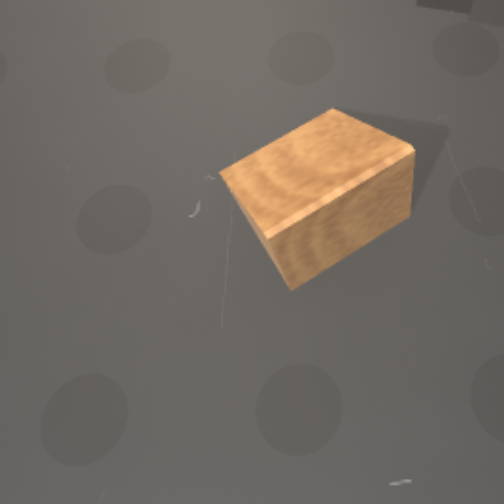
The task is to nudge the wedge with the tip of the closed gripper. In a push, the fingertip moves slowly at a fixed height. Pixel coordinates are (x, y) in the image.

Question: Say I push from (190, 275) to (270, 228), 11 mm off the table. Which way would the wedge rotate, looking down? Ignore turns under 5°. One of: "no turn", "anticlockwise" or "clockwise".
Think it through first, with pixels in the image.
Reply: In the image, it goes mostly right.
The center of mass is at (320, 191). Projected to the push's height, it's at (321, 196).
The push's line passes through the center of mass.
Pushing right, through the center of mass, slides it with almost no turn.
Answer: no turn
